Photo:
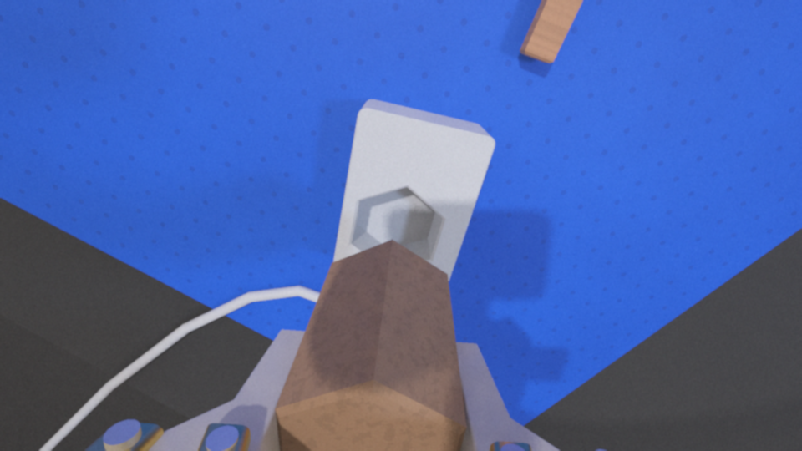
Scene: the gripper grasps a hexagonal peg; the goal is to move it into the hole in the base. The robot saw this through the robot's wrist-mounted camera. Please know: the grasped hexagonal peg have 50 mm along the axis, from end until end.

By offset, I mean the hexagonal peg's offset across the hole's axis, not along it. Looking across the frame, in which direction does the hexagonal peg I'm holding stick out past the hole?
To the left.
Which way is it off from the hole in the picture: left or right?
Left
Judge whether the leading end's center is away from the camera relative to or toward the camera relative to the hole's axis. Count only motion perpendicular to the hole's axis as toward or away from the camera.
toward
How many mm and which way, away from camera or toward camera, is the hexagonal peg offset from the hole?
1.6 mm toward the camera.
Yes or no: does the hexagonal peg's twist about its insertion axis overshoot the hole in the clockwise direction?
No
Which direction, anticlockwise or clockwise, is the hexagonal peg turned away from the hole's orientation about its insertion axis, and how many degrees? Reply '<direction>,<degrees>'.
anticlockwise,8
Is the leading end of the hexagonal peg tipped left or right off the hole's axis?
right
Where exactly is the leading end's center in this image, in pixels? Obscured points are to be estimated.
(387, 292)
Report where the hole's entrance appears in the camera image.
(396, 232)
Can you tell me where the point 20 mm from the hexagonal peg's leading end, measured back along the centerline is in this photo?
(381, 339)
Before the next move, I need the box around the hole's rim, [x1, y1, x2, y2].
[351, 189, 441, 270]
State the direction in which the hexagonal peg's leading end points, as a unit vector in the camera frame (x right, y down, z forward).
[0.04, -0.46, 0.89]
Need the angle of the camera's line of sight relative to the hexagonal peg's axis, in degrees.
38
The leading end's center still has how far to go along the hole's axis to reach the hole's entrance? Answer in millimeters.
45.0 mm
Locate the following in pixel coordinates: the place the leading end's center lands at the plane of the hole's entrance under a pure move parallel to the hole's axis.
(391, 228)
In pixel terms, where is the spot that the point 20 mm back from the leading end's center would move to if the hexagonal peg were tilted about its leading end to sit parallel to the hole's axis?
(384, 338)
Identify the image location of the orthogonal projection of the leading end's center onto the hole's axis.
(393, 297)
